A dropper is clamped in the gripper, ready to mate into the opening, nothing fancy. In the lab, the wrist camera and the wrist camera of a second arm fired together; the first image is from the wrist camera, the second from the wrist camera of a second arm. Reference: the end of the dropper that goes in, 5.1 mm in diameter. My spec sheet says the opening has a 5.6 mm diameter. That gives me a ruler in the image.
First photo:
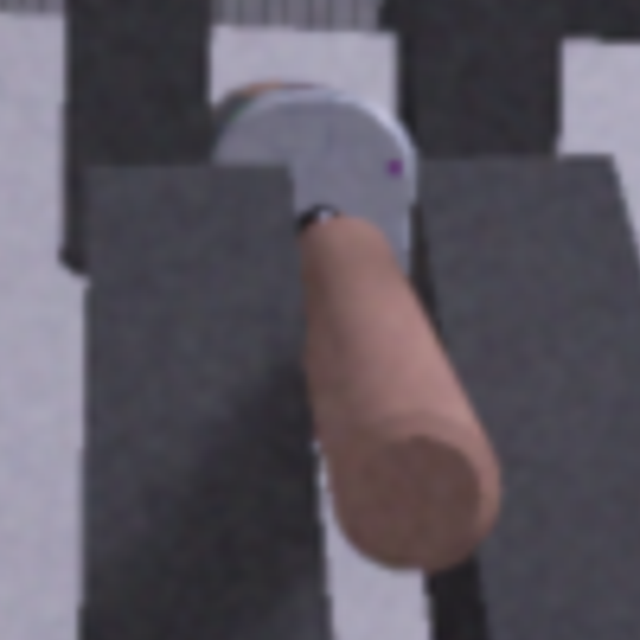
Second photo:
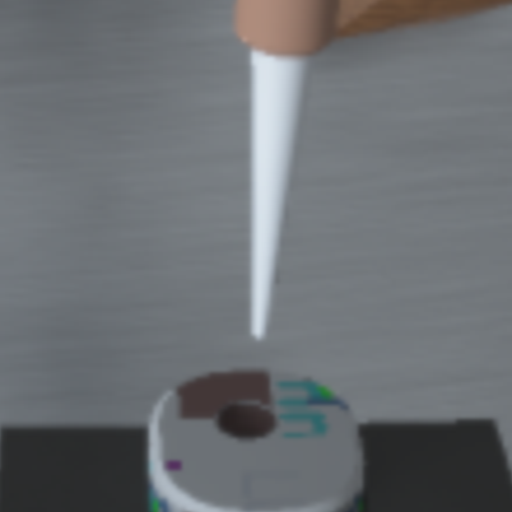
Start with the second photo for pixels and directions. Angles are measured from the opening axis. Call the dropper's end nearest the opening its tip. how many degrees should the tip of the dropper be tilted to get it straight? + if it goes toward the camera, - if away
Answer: -3°

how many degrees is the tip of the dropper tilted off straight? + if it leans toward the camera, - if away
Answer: +3°

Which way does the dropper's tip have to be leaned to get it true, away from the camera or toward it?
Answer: Away

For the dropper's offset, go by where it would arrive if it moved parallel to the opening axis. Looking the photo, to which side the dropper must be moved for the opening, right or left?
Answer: Left

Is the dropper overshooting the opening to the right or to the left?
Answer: right

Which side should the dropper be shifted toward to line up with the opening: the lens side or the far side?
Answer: the far side
